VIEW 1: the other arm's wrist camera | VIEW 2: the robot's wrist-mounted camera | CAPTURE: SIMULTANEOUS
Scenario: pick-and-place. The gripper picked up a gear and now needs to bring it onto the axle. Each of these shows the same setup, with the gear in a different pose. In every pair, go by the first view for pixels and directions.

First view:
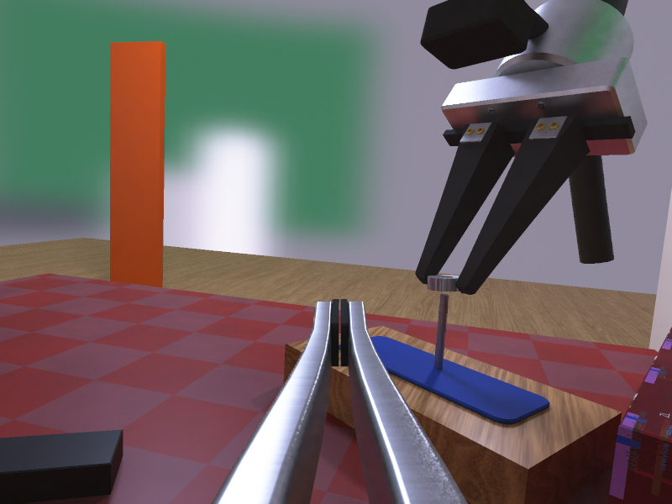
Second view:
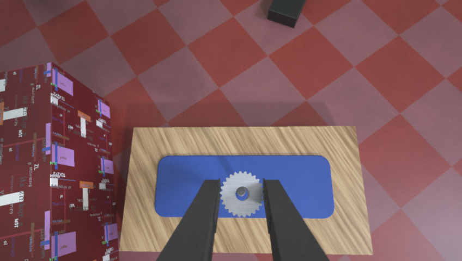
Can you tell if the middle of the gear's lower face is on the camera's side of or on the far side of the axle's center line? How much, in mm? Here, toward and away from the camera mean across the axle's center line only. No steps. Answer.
1.4 mm to the far side
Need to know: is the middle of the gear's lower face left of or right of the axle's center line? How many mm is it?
1.0 mm right
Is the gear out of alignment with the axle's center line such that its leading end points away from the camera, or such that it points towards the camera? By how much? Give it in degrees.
3° towards
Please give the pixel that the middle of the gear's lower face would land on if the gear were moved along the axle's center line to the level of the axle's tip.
[446, 294]

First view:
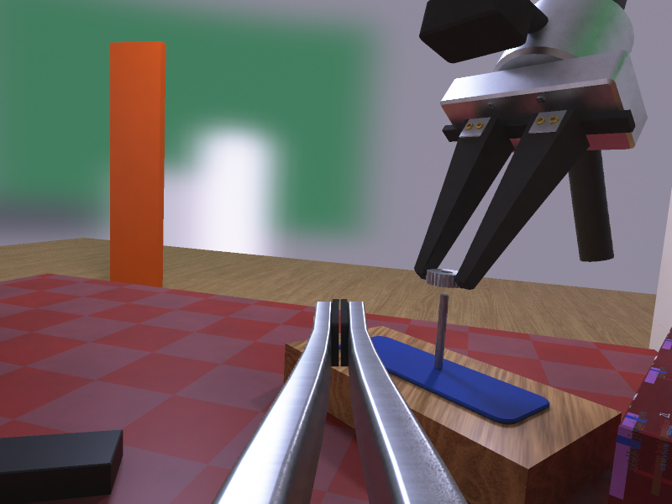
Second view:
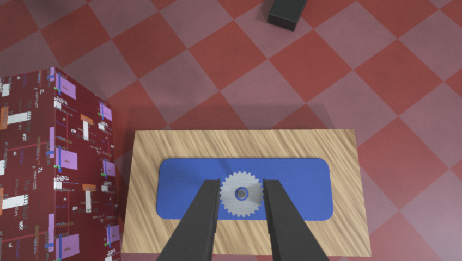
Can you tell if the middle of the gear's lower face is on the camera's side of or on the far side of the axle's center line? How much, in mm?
0.0 mm
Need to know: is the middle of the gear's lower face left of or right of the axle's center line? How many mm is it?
0.0 mm
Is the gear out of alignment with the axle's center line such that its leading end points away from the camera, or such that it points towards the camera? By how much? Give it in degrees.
0°
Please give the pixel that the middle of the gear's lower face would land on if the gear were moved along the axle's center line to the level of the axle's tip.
[444, 294]

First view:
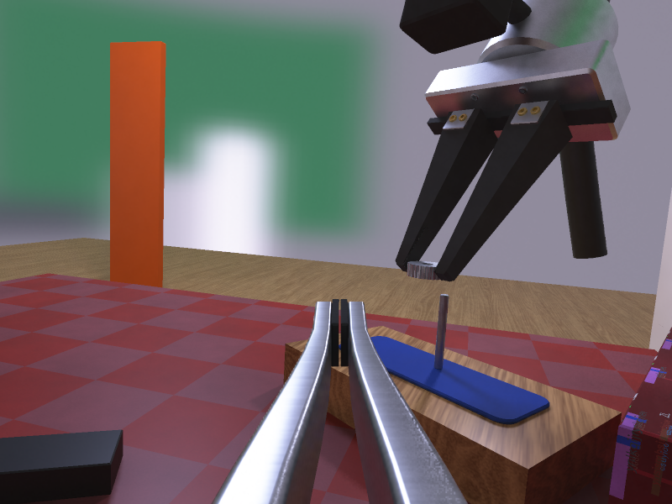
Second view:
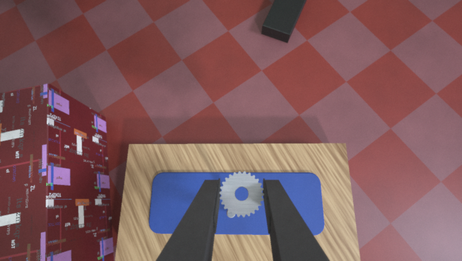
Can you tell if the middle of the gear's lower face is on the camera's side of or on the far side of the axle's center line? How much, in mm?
4.3 mm to the camera's side
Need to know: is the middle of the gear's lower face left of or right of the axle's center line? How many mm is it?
11.3 mm left
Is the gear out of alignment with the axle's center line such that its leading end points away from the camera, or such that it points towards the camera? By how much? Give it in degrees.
0°
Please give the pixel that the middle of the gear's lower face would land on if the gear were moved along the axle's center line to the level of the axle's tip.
[424, 294]

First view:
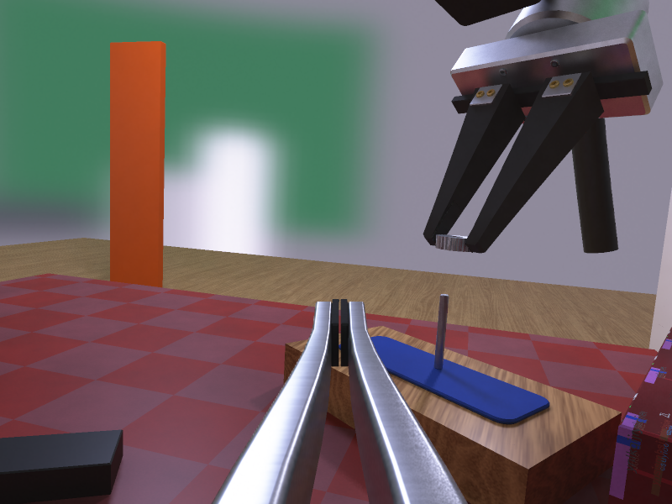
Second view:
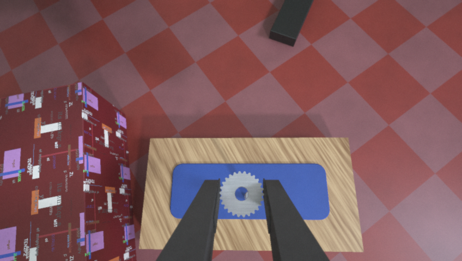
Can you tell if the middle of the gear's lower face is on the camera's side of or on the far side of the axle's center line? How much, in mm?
2.9 mm to the camera's side
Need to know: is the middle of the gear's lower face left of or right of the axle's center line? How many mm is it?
3.8 mm right
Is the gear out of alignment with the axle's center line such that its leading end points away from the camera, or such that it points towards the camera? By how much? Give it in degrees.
1° towards
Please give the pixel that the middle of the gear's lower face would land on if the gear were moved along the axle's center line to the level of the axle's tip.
[451, 296]

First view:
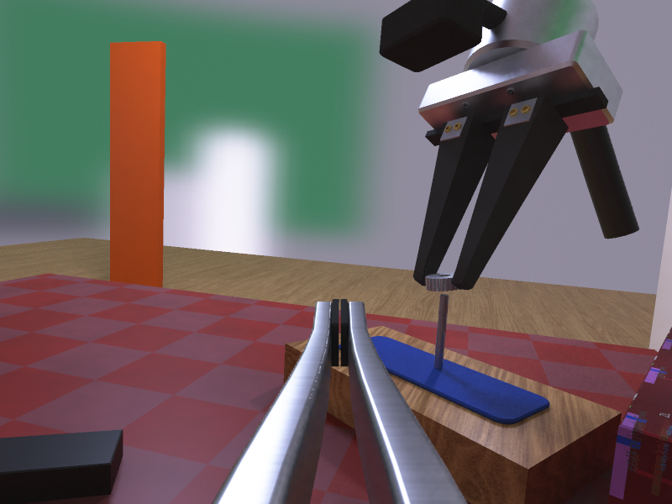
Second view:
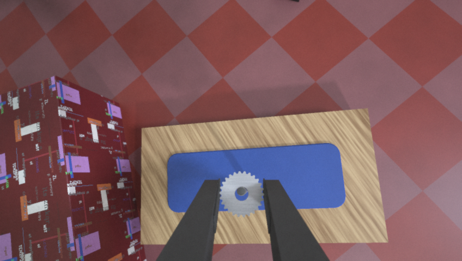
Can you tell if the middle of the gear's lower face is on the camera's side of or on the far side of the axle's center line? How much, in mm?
1.3 mm to the far side
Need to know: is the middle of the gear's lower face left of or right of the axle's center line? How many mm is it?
0.2 mm right
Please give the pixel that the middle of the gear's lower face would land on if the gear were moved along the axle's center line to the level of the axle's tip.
[444, 294]

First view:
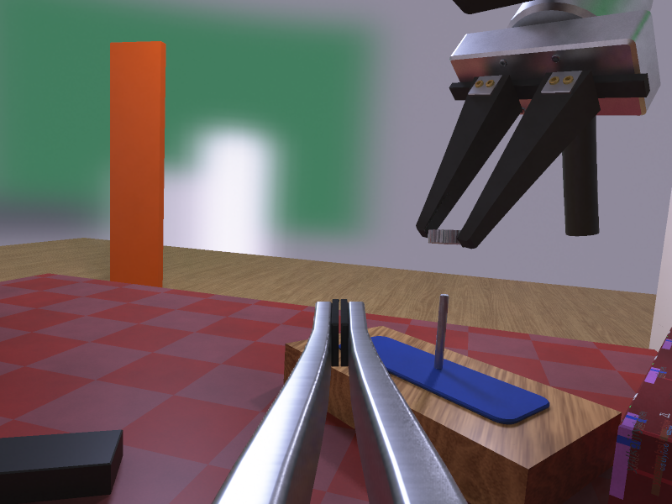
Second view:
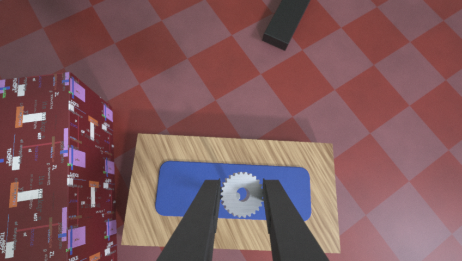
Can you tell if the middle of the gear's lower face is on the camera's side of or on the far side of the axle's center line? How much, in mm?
1.0 mm to the camera's side
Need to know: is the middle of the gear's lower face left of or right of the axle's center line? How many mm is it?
0.8 mm left
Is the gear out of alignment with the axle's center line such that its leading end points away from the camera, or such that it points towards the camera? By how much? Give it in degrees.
8° towards
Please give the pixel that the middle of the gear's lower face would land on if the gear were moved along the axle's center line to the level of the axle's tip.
[443, 294]
